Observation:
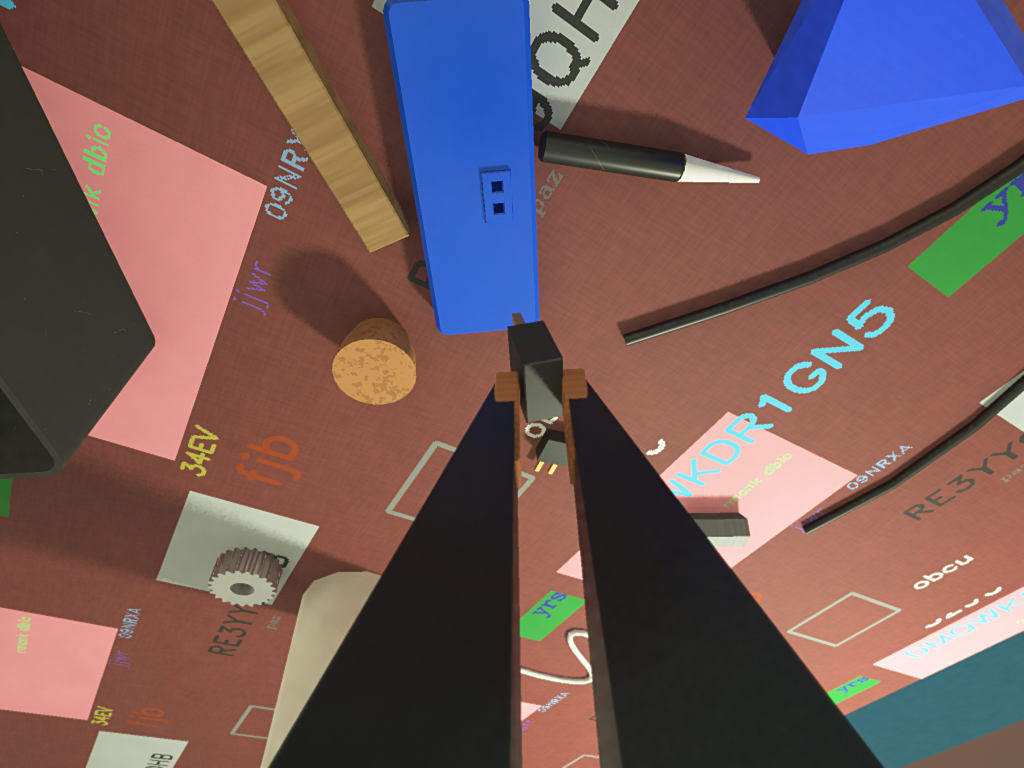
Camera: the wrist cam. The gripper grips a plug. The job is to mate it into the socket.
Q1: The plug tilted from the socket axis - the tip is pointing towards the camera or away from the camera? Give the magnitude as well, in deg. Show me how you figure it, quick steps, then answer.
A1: Tip at (517,329)
20 mm back along its center line: (536,373)
If it were straight, that would be at (523,376)
The difference has a component of 0.5 px towards the camera
At about 3.31 px/mm, that's 0.5 / 3.31 = 0.2 mm
Its back end leans asin(0.2 / 20) = 1° that way, so its tip points away from the camera
Answer: away, 1 degree
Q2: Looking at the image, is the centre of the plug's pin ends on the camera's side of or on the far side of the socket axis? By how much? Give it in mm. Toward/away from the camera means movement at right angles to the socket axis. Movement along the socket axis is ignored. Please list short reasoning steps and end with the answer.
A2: Tip at (517,329), socket at (497,197)
Gap along the axis ≈ 76.1 mm
Pushed straight in, it lands at (501,217)
Its miss has a component of 19.8 px away from the camera
Scale that way ≈ 2.66 px/mm
Offset = 19.8 / 2.66 = 7.4 mm
Answer: far side, 7.4 mm
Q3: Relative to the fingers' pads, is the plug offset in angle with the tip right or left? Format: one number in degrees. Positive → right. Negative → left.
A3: -13
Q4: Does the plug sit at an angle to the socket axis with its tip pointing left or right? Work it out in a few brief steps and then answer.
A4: Tip at (517,329)
20 mm back along its center line: (536,373)
If it were straight, that would be at (523,376)
The difference has a component of 12.8 px right
At about 4.22 px/mm, that's 12.8 / 4.22 = 3.0 mm
Its back end leans asin(3.0 / 20) = 9° that way, so its tip points left
Answer: left
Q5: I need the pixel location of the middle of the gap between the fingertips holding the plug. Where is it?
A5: (540,383)
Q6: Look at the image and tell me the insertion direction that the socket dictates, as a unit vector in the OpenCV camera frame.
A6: [-0.07, -0.62, 0.78]
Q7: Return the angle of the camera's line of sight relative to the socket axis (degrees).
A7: 20 degrees
